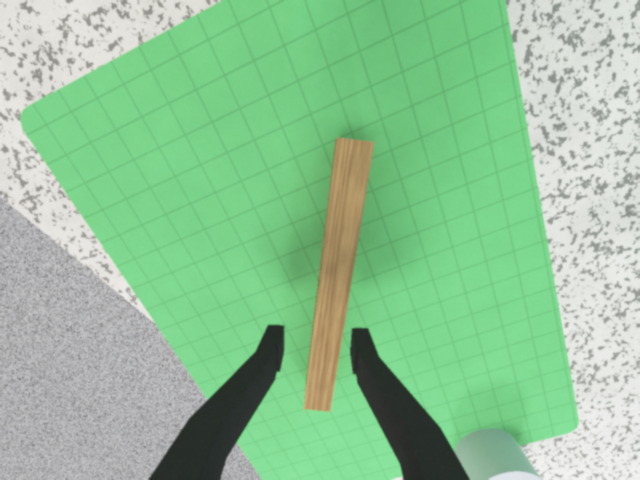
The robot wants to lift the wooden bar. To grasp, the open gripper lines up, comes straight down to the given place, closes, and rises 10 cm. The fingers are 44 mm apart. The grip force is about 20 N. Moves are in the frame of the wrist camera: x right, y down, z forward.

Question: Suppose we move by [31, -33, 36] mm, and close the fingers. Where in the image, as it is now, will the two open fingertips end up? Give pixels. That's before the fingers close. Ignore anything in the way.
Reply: [329, 280] and [384, 282]

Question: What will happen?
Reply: A finger hits the wooden bar on the way in.
